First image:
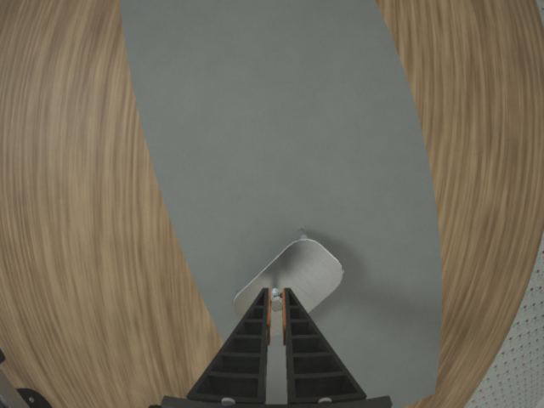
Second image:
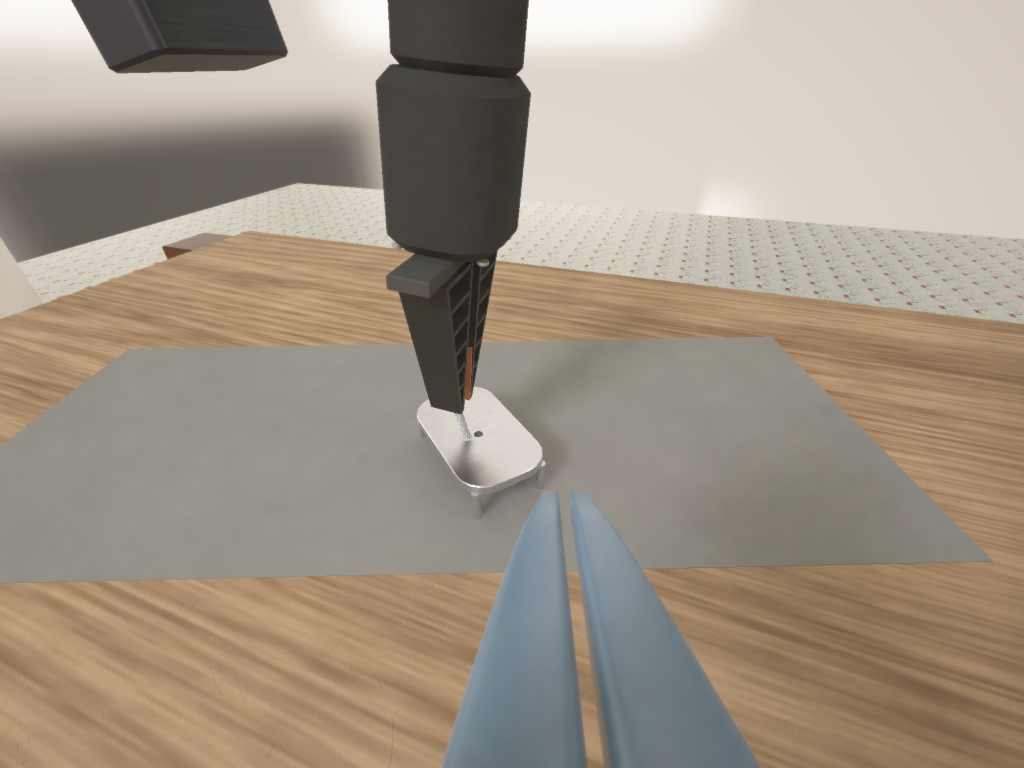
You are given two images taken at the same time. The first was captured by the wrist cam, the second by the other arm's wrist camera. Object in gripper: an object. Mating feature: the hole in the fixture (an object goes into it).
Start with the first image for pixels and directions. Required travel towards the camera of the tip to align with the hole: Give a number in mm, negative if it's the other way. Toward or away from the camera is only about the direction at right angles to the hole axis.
-4.4
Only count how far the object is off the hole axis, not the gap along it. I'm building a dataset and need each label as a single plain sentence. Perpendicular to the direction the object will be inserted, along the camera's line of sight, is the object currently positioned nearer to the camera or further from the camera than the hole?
It is positioned nearer to the camera.
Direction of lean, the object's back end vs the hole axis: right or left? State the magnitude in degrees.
right, 2 degrees
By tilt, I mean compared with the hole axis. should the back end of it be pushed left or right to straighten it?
left
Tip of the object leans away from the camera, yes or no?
Yes
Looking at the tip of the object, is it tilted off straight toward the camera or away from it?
Away
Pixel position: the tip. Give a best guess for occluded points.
[275, 291]
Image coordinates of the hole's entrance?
[282, 295]
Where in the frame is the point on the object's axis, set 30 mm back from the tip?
[276, 301]
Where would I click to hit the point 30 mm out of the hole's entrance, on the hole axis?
[283, 317]
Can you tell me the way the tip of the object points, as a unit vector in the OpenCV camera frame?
[-0.03, 0.07, 1.00]
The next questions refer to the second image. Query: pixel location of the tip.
[468, 438]
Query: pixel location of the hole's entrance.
[478, 434]
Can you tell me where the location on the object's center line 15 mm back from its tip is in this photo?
[460, 417]
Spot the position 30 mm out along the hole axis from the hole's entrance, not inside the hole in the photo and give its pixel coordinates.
[475, 393]
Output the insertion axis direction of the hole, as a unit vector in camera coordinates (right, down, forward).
[0.01, 0.82, 0.57]
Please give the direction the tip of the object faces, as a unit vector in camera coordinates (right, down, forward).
[0.26, 0.84, 0.47]
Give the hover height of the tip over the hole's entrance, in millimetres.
0.7 mm
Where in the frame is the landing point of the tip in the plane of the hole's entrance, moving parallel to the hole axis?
[468, 439]
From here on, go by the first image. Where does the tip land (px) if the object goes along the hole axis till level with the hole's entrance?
[275, 290]
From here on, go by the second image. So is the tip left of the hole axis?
yes
